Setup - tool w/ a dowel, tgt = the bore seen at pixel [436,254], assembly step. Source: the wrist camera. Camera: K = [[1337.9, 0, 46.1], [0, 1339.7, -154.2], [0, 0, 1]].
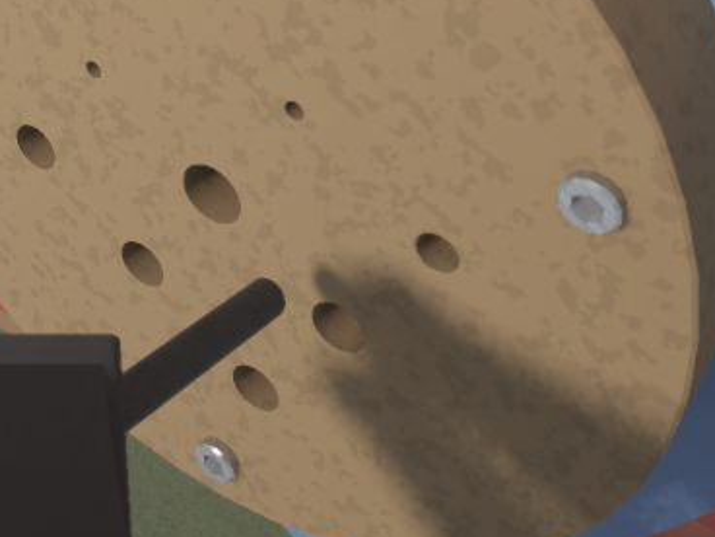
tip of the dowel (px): (267,297)
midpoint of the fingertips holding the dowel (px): (46,410)
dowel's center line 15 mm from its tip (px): (190,354)
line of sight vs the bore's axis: 47°
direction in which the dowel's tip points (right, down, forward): [0.61, -0.09, 0.79]
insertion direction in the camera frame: [0.64, -0.38, 0.67]
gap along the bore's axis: 9.9 mm
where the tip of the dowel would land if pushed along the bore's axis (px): (315,242)
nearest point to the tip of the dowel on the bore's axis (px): (389,315)
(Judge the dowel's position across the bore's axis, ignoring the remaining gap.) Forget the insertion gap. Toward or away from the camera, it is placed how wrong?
Too far away from the camera
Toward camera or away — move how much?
10.9 mm toward the camera.
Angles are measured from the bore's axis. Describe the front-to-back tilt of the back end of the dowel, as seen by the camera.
Leaning toward the camera
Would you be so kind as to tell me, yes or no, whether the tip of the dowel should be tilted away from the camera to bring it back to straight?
No
